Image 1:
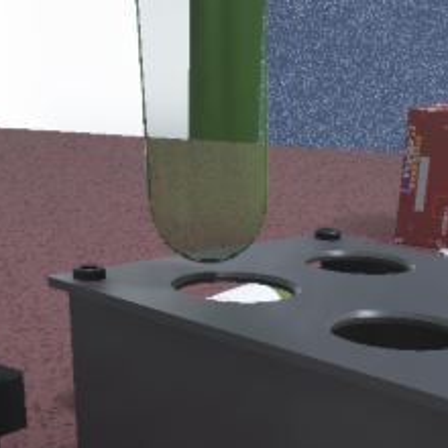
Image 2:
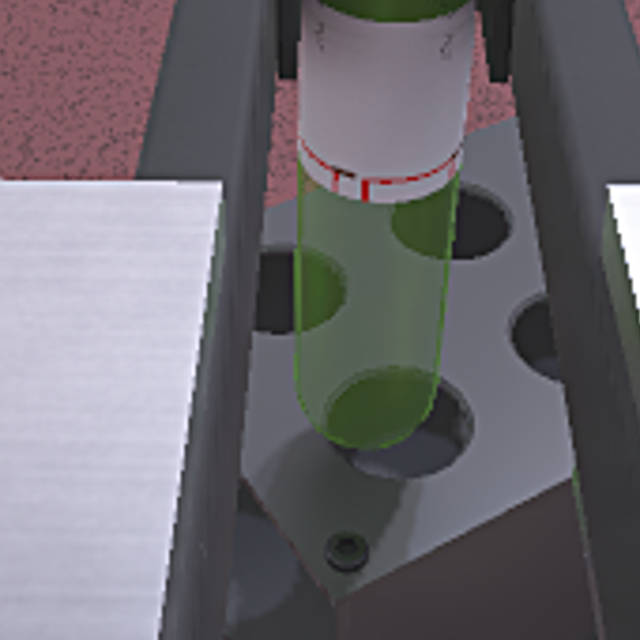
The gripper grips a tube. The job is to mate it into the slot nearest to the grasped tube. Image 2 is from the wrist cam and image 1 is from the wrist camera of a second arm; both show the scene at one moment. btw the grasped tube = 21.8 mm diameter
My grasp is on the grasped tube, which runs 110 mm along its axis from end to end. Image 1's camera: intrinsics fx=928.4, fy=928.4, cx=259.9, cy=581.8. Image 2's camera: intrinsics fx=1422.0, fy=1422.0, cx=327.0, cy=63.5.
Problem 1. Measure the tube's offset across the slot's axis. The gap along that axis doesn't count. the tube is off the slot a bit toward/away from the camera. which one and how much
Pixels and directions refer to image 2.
toward, 4.0 mm

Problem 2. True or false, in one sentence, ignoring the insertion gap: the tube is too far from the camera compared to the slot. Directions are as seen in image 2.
False, it is not too far from the camera.

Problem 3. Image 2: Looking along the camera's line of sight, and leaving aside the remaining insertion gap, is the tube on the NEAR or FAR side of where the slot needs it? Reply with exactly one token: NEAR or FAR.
NEAR

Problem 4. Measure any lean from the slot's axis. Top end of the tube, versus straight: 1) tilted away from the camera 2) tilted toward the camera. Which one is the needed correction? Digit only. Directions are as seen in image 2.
1

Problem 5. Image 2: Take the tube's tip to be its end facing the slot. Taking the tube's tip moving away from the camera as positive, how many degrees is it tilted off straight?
3°

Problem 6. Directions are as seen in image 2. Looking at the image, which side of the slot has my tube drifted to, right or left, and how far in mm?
Left, 5.5 mm
